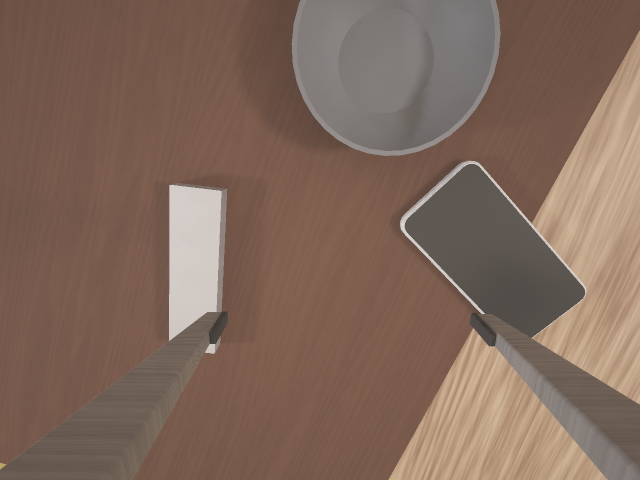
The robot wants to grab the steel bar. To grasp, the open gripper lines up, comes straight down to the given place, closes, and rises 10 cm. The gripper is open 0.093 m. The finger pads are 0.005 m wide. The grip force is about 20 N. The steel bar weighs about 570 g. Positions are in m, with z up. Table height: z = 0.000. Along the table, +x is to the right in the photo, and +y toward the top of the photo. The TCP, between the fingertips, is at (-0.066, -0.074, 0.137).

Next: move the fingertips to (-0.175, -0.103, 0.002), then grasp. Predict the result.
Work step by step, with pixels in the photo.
Open fingertips: (141, 268) and (257, 268)
Their height above the table: 0.002 m
Way in: clear.
The fingers overlap it by 0.012 m from their tips.
Width at the pads: 0.037 m
Once gripped, the pads press on it about 5° from head-on.
Weight: about 570 g
Center of mass: (197, 271), 0.001 m horizontally from the middle of where it's gripped
The pads can hold that.
Answer: It's held firmly, and lifts cleanly.

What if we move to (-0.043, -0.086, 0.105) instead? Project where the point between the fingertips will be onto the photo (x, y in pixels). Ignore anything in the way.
(392, 309)

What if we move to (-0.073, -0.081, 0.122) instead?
(331, 314)

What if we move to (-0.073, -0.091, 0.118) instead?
(329, 332)

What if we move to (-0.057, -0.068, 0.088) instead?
(359, 261)
